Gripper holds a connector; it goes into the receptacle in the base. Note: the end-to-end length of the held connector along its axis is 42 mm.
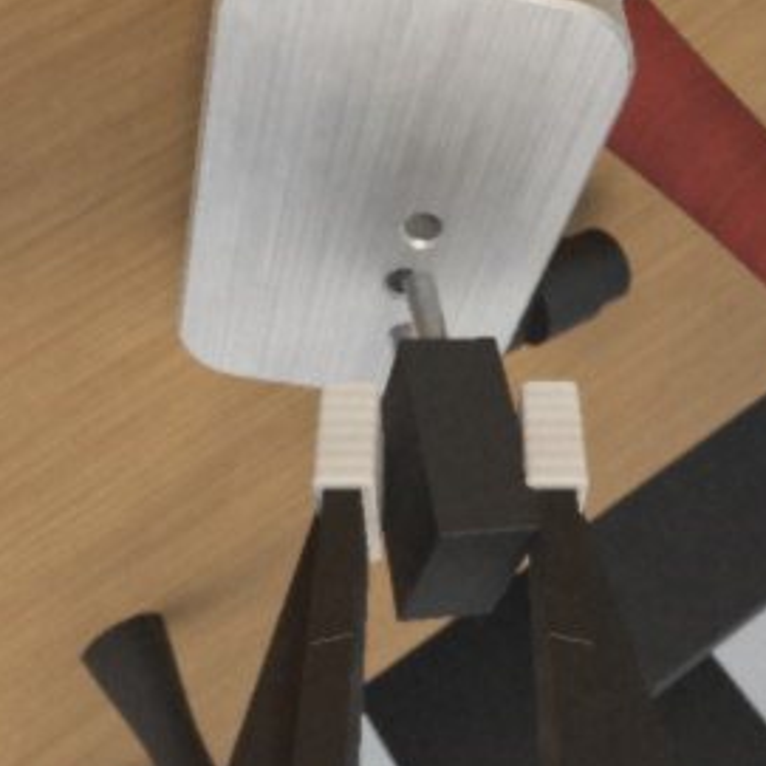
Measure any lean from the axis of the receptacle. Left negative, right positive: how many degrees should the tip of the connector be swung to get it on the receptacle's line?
10°
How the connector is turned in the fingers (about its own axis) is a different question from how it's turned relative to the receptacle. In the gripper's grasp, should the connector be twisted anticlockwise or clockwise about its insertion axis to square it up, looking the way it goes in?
Anticlockwise
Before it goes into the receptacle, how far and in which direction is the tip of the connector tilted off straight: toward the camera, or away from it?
5° toward the camera
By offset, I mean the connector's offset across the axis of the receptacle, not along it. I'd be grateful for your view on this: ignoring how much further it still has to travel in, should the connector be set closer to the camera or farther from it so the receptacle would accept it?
closer
